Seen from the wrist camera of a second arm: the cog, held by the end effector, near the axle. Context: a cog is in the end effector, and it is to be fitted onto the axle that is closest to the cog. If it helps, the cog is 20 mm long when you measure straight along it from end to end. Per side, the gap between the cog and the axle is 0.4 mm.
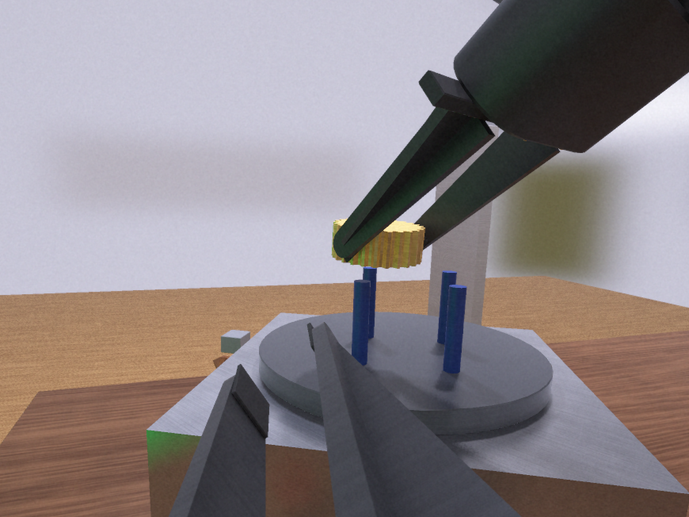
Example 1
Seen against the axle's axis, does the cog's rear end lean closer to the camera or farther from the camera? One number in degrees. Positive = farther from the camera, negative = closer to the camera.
-4.9

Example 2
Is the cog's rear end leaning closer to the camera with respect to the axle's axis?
Yes

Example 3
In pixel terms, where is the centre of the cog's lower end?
(376, 257)

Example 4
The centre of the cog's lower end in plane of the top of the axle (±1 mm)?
No

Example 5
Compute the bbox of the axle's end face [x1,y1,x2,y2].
[354, 279, 370, 282]

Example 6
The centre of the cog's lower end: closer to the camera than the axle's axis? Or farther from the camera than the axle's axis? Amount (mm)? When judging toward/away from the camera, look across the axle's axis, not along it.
Can't tell exactly from this view: probably between 7.0 mm closer and 8.0 mm farther. I'd look again from closer, or from another side.

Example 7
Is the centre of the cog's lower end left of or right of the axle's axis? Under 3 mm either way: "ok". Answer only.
Right

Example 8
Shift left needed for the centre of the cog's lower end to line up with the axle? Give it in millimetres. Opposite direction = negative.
7.7

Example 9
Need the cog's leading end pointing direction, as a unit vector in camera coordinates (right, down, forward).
[-0.05, 0.96, 0.27]

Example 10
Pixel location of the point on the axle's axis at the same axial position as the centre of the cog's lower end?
(363, 257)

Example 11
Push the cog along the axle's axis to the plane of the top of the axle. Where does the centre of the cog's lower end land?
(375, 280)

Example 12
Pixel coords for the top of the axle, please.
(362, 281)

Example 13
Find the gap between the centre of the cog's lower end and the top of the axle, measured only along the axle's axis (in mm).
14.1

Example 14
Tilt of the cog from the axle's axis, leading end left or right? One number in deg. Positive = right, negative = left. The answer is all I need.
-2.0

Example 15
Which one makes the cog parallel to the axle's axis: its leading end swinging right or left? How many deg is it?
2.0° right
